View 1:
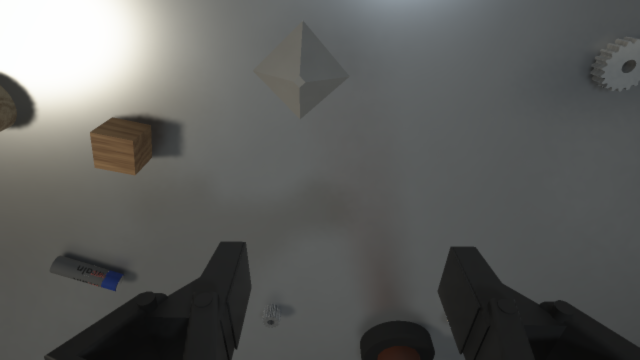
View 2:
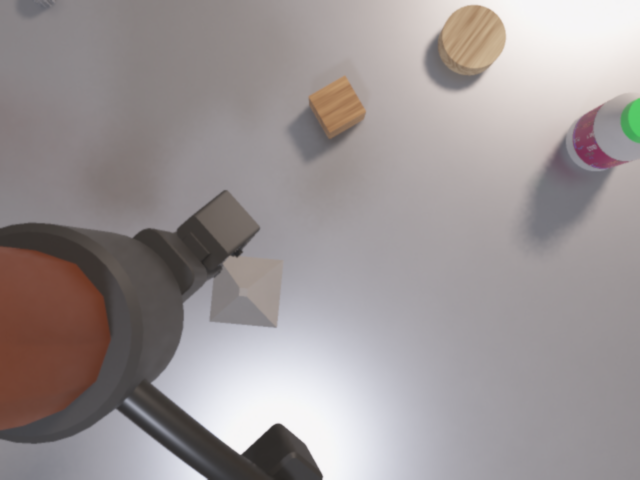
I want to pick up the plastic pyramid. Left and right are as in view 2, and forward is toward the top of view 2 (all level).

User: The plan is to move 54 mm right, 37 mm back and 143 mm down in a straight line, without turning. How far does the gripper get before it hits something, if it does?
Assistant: All the way
